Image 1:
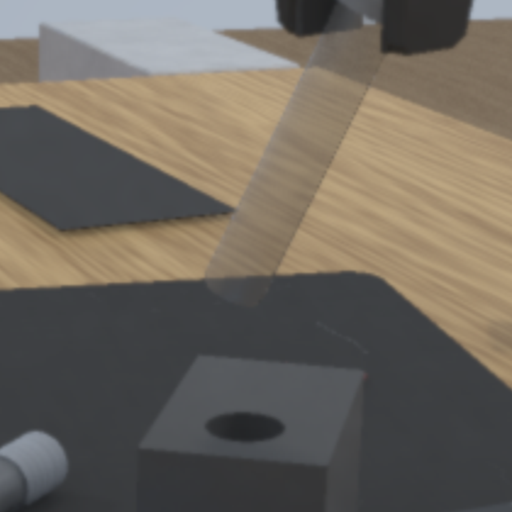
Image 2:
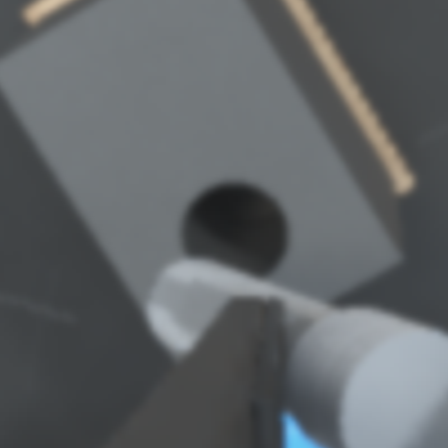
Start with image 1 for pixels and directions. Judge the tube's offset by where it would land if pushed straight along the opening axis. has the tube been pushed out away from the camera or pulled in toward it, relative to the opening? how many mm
pushed out away from the camera, 1.3 mm

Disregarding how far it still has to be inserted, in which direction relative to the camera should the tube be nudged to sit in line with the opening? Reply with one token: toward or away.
toward

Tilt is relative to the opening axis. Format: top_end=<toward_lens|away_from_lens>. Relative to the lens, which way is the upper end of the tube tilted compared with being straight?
top_end=toward_lens

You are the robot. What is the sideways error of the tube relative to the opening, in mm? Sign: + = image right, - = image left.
-2.9 mm

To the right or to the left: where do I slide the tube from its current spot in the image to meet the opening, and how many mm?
To the right, 2.9 mm

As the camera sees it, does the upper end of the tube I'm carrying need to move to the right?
No

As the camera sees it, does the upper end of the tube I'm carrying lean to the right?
Yes
